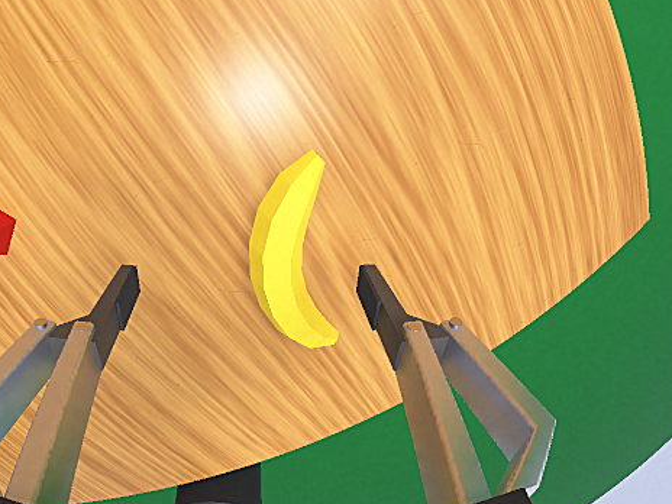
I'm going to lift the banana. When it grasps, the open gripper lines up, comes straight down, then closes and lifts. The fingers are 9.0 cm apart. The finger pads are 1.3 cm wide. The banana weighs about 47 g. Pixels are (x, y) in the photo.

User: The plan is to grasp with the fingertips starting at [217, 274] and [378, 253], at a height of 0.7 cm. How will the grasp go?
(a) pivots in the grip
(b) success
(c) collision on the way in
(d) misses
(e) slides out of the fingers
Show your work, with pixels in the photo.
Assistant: Way in: clear.
The fingers overlap it by 1.7 cm from their tips.
Width at the pads: 2.8 cm
Once gripped, the pads press on it about 5° from head-on.
Weight: about 47 g
Center of mass: [288, 271], 0.7 cm horizontally from the middle of where it's gripped
The pads can hold that.
Answer: b
